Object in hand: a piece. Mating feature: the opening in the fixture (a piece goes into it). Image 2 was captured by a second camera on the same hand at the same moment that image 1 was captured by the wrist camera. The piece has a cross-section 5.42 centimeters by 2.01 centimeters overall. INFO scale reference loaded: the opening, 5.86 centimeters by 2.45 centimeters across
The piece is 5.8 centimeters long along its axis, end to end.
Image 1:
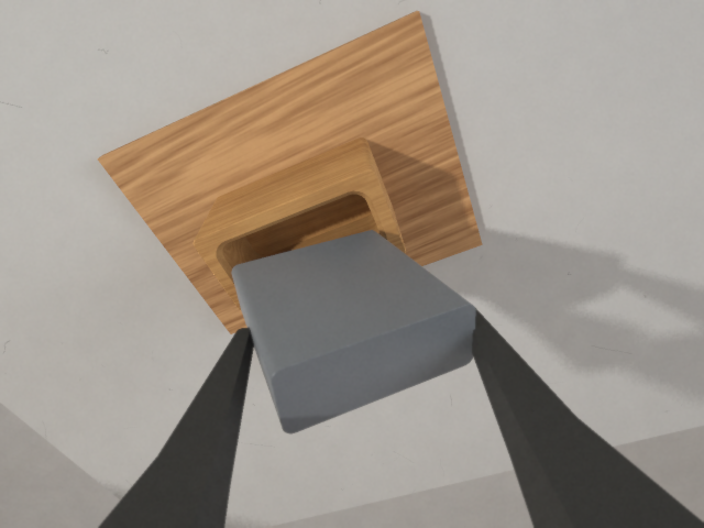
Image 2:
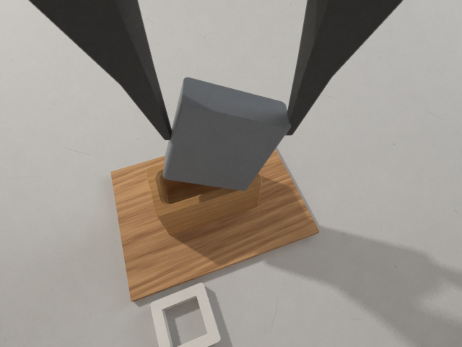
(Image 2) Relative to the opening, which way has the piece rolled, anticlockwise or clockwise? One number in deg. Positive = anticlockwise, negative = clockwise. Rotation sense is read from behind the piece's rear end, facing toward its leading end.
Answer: -18
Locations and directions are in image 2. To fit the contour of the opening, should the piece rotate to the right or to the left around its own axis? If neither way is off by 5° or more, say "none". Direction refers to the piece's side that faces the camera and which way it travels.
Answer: right
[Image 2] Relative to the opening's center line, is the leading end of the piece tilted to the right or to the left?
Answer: left
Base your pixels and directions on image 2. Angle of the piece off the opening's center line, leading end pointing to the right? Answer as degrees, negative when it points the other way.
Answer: -21
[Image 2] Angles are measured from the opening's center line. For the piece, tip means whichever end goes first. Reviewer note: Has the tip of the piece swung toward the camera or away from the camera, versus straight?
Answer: The tip has swung 2° toward the camera.
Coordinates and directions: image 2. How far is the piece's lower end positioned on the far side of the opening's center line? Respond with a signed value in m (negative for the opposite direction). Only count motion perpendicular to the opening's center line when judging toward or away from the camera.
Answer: -0.004
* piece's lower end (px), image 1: [311, 271]
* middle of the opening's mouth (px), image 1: [301, 248]
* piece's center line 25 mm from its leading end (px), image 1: [335, 303]
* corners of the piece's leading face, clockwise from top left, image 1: [229, 266], [376, 228], [380, 275], [242, 316]
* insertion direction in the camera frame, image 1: [-0.05, -0.54, 0.84]
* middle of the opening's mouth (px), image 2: [203, 175]
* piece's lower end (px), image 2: [206, 172]
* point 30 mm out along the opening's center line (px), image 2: [197, 149]
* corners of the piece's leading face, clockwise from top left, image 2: [165, 152], [245, 166], [247, 191], [162, 179]
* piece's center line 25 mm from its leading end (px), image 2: [218, 147]
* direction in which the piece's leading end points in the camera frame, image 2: [-0.33, 0.57, 0.75]
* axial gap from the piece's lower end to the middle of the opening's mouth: 0.010 m
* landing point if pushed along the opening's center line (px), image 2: [208, 180]
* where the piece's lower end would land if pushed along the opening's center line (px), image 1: [312, 256]
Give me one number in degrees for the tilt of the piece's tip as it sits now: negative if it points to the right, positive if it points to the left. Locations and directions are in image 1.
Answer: +19°
